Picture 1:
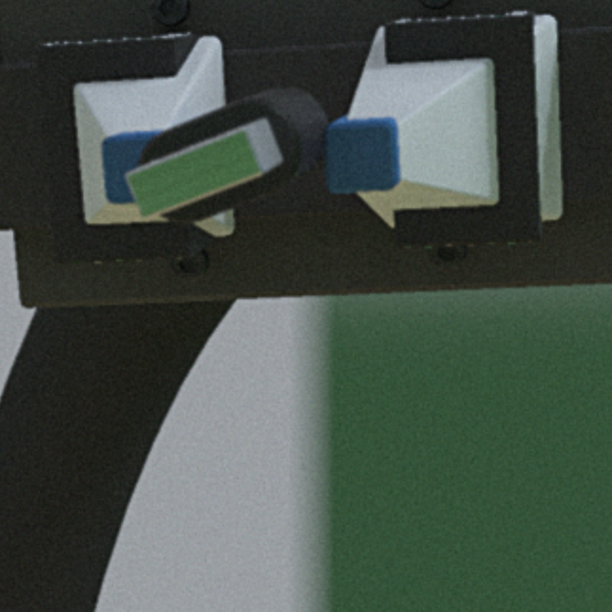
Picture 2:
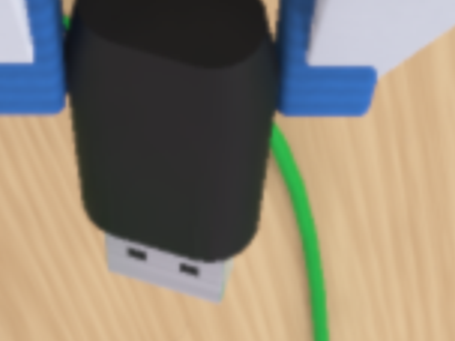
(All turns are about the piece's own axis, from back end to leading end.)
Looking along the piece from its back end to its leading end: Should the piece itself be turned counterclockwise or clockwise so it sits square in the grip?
Counterclockwise
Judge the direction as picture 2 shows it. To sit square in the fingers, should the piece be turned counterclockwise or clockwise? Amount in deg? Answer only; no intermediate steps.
18 degrees counterclockwise
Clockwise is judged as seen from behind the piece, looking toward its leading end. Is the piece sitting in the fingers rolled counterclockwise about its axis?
No
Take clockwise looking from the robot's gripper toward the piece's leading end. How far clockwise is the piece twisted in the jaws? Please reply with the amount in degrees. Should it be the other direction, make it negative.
18
